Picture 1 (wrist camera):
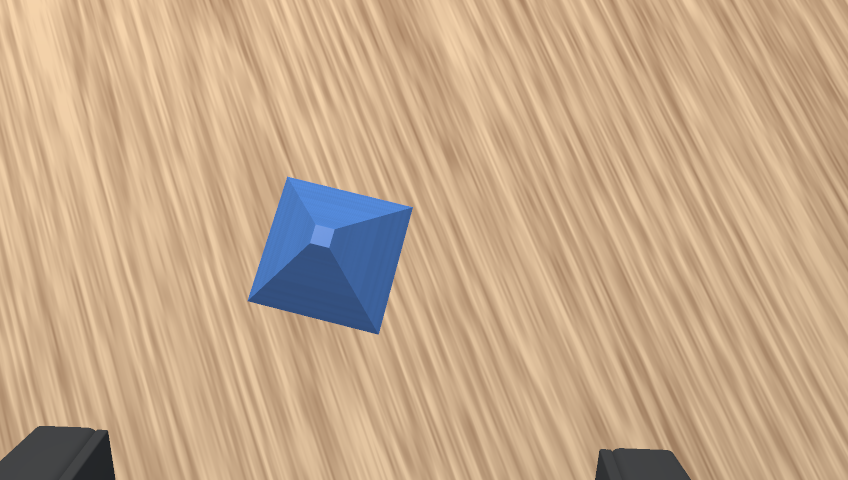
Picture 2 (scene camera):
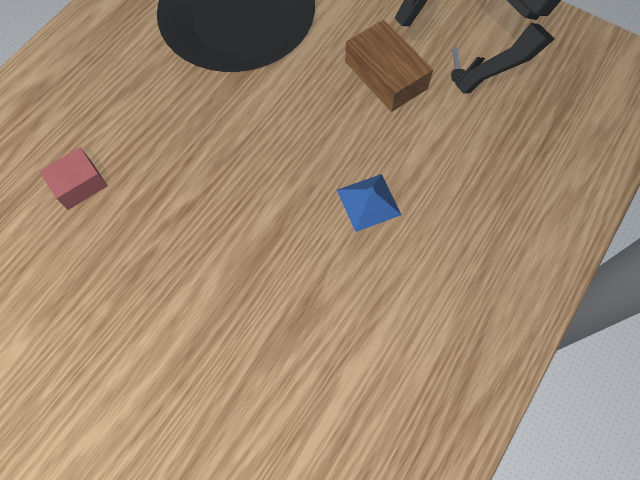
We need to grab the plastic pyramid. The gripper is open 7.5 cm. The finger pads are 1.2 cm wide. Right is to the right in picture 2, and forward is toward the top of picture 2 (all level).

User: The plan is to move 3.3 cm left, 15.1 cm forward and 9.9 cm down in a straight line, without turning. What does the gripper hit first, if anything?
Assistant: Nothing
